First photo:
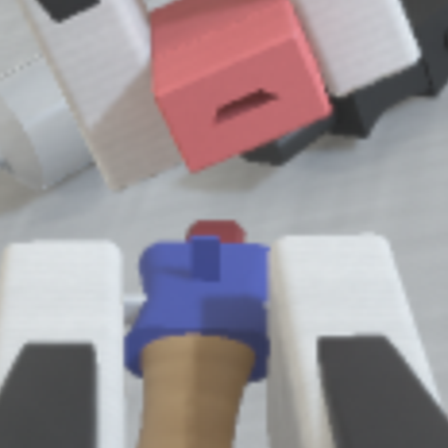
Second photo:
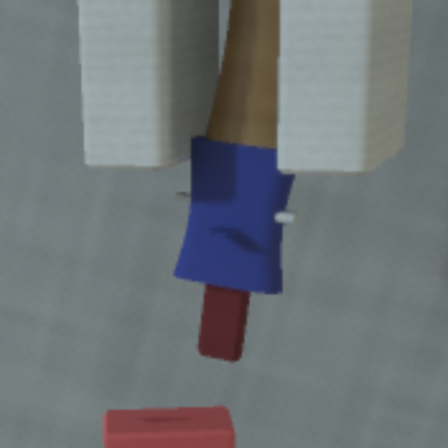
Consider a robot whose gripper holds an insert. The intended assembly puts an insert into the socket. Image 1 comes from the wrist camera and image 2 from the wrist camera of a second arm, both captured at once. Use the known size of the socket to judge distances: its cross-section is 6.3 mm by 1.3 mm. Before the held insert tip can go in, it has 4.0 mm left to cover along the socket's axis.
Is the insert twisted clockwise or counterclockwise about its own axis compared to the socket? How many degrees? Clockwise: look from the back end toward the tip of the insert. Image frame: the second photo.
23 deg clockwise
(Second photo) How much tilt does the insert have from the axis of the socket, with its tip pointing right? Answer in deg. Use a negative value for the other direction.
-7
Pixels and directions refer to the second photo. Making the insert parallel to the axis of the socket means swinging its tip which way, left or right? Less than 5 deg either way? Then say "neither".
Right
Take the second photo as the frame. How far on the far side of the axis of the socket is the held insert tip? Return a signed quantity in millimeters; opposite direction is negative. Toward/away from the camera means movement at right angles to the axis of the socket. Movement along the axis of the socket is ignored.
7
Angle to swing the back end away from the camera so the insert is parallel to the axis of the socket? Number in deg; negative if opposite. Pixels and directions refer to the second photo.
-1
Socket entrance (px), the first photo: [242, 105]
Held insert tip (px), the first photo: [217, 223]
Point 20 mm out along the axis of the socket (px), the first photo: [259, 196]
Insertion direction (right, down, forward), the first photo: [0.01, -0.45, 0.89]
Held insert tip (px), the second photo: [217, 358]
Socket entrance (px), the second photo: [167, 419]
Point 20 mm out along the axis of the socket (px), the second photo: [163, 216]
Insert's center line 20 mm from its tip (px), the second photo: [243, 159]
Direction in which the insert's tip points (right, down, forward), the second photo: [-0.10, 0.91, 0.40]
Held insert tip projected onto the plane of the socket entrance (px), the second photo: [217, 395]
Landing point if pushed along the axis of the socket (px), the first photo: [214, 204]
